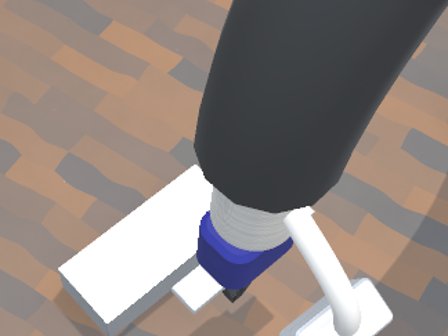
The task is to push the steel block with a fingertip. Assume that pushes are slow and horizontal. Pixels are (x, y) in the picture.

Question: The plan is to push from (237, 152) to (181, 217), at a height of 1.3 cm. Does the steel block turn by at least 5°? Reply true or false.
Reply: false
